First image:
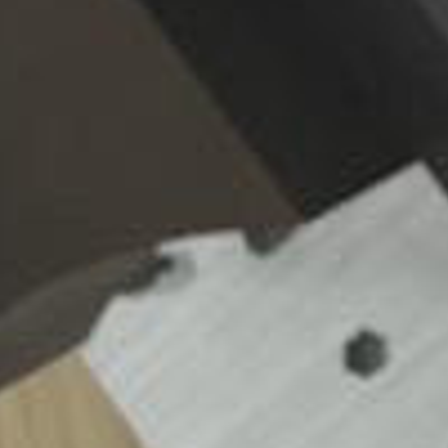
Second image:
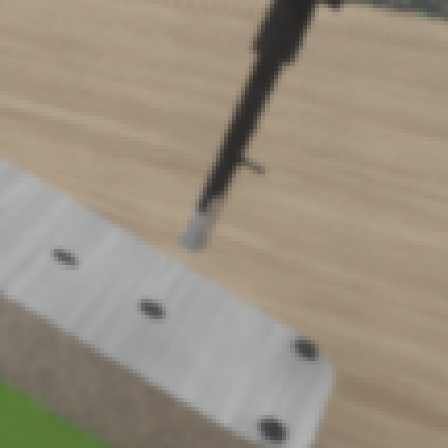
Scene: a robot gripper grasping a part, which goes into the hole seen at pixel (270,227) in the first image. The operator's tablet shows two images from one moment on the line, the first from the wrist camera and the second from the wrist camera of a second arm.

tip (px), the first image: [171, 272]
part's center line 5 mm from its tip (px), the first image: [150, 274]
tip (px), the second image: [191, 246]
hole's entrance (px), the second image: [152, 309]
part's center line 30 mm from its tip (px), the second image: [271, 58]
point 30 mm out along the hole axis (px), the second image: [252, 130]
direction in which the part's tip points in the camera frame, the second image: [-0.36, 0.90, 0.24]
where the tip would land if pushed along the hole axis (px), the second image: [164, 294]
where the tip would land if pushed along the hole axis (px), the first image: [209, 277]

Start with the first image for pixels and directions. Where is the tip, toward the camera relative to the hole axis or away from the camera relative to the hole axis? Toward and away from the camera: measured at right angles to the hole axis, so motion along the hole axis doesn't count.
away

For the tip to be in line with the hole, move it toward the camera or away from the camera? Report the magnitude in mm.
toward, 4.6 mm

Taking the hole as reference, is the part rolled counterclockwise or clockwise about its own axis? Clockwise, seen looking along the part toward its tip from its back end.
clockwise

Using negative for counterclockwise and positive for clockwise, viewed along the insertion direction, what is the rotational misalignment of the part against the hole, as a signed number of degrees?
+15.4°
